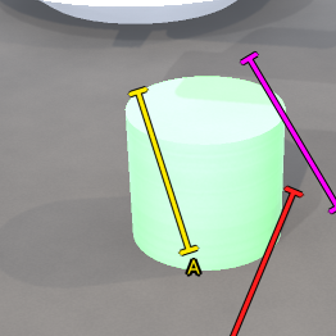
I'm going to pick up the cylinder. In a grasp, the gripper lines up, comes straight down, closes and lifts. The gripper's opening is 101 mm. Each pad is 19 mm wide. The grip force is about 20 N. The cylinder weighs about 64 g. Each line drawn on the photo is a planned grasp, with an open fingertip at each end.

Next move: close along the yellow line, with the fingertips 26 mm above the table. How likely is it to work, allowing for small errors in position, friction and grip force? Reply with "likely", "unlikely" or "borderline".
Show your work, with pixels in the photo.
Open fingertips: (138, 91) and (188, 250)
Way in: clear.
The fingers overlap it by 16 mm from their tips.
Width at the pads: 45 mm
Once gripped, the pads press on it about 15° from head-on.
Weight: about 64 g
Center of mass: (206, 170), 15 mm horizontally from the middle of where it's gripped
The pads can hold that.
Answer: likely
